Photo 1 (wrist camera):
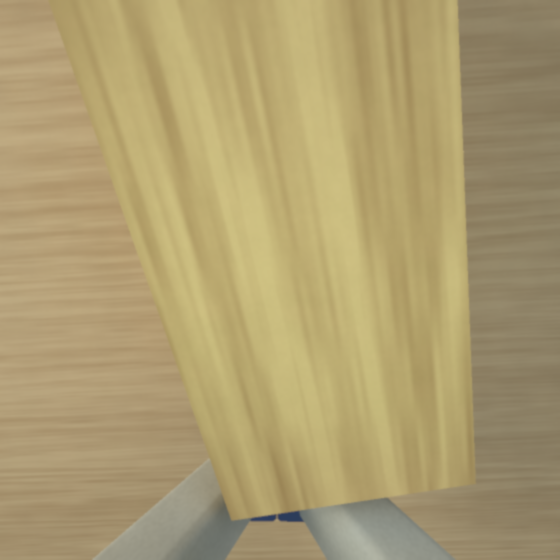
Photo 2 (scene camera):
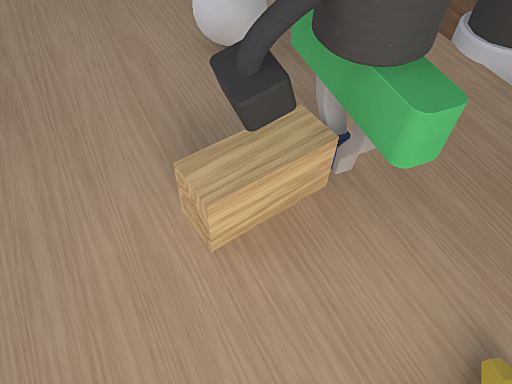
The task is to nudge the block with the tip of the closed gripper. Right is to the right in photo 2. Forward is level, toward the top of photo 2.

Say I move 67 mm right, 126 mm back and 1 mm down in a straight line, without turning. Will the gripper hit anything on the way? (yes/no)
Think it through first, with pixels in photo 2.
Path of the gripper's tip: (336, 160) to (475, 323)
Height above the table: 16 mm to 16 mm
Nothing is in the way.
Answer: no
